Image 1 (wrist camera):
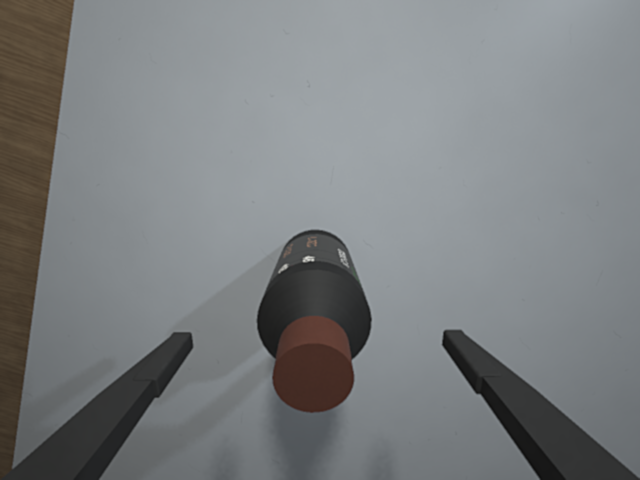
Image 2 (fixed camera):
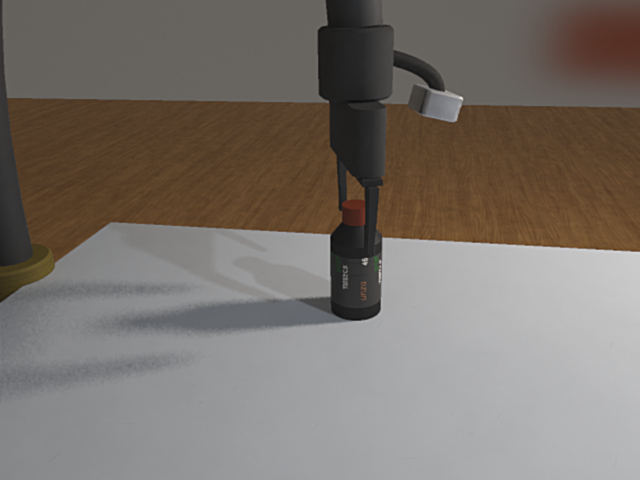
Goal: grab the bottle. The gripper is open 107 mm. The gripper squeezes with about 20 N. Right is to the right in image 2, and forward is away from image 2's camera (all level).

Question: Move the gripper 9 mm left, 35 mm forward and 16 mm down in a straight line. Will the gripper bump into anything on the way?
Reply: Yes
